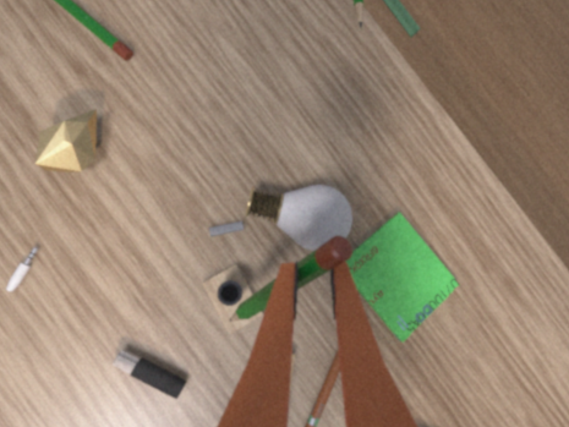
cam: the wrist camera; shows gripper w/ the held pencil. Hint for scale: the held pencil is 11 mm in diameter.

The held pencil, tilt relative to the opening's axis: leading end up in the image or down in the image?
Down
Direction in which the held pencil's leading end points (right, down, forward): [-0.49, 0.42, 0.77]
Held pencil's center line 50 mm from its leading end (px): (259, 301)
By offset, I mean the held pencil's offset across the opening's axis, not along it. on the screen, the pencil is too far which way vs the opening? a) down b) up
a
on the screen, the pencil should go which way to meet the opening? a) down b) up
b
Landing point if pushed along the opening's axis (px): (230, 318)
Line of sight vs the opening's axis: 0°
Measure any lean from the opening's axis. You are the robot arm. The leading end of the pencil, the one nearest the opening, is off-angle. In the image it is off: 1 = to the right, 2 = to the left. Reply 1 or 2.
2
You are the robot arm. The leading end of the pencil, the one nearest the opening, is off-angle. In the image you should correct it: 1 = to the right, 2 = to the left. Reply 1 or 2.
1
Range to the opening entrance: 28.7 cm
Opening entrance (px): (229, 293)
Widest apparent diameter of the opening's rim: 17 px
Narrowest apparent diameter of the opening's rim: 16 px
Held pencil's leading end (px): (230, 320)
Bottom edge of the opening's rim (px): (229, 301)
